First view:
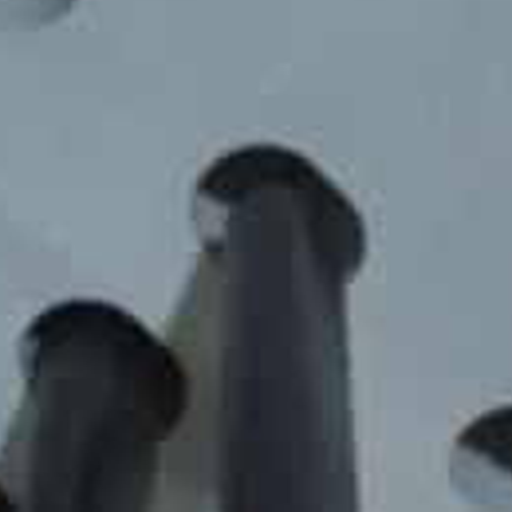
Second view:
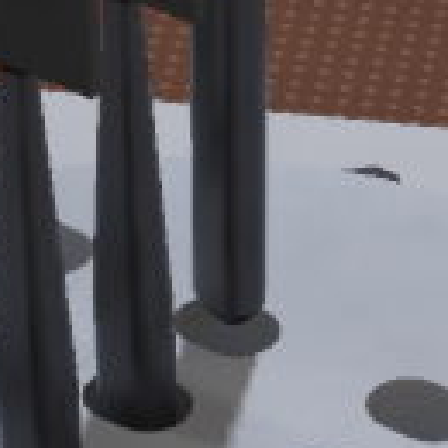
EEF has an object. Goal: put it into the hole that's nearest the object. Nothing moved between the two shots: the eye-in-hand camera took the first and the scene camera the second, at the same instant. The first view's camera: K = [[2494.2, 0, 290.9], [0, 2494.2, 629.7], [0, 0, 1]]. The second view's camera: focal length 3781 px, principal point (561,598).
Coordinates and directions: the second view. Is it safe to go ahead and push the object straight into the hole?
Not yet. Twist the object 12° counterclockwise, as seen from its rear end. Then slide it straight in.
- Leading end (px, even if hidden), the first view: (284,232)
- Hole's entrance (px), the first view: (278,227)
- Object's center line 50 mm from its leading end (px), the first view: (289,472)
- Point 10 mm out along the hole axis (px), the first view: (277,270)
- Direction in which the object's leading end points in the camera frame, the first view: [-0.01, -0.54, 0.84]
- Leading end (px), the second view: (229,312)
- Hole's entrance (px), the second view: (226,325)
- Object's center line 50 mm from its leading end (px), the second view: (228,65)
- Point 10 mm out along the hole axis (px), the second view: (225,279)
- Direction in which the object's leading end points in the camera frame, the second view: [-0.05, 0.77, 0.64]
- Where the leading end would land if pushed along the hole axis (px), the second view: (229,323)
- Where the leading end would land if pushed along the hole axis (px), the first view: (284,222)
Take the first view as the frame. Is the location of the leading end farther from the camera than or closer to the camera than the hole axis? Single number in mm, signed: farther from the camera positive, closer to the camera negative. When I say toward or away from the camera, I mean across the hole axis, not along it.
-0.6
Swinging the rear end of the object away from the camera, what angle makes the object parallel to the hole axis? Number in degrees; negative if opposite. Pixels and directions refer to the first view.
1
